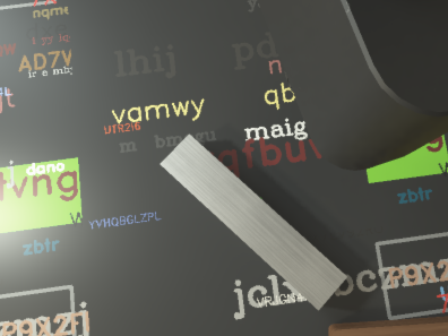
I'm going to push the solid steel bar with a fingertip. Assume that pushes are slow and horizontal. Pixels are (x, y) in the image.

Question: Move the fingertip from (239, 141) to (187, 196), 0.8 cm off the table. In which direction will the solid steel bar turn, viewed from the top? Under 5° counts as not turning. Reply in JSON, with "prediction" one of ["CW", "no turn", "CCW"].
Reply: {"prediction": "CCW"}
